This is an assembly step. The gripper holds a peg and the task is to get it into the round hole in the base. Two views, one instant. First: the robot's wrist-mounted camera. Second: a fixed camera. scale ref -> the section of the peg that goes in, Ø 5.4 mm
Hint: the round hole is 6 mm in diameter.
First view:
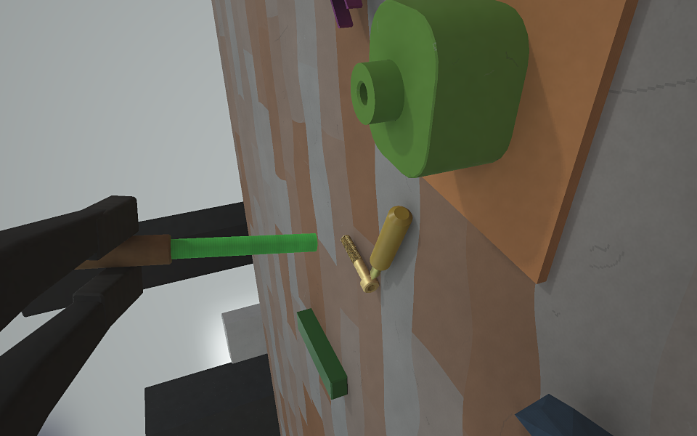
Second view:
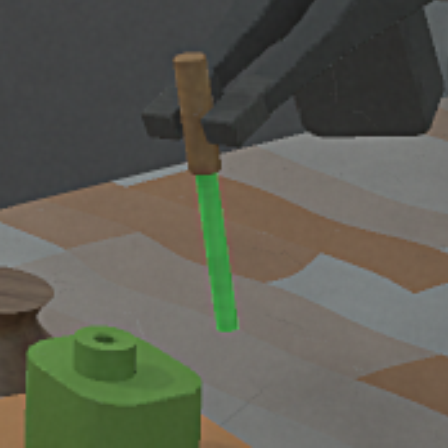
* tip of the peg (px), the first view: (315, 242)
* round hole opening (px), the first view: (362, 94)
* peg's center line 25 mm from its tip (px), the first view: (228, 246)
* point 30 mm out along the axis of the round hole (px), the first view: (252, 108)
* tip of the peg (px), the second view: (227, 328)
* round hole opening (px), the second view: (105, 337)
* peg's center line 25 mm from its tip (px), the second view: (213, 229)
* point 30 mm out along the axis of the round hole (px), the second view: (109, 228)
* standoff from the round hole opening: 17.0 mm
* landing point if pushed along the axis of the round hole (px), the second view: (224, 393)
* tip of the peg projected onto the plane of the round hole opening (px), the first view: (368, 230)

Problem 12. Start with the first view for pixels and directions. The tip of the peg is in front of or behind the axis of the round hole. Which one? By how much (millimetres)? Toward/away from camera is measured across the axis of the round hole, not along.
13.8 mm behind

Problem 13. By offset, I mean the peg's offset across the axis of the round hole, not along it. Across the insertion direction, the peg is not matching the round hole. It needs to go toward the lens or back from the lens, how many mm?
Toward the lens, 13.8 mm.

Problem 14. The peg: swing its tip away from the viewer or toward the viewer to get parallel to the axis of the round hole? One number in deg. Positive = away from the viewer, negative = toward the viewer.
2

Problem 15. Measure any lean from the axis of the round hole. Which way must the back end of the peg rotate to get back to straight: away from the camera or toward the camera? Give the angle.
Toward the camera, 2°

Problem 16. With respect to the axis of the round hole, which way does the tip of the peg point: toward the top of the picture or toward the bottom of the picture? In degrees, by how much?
10° down

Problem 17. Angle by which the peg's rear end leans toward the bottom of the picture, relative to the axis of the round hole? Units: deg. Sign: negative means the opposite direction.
-10

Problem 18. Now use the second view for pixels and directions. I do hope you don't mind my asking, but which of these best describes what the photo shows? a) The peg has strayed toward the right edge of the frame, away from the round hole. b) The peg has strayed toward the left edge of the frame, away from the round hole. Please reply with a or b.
a
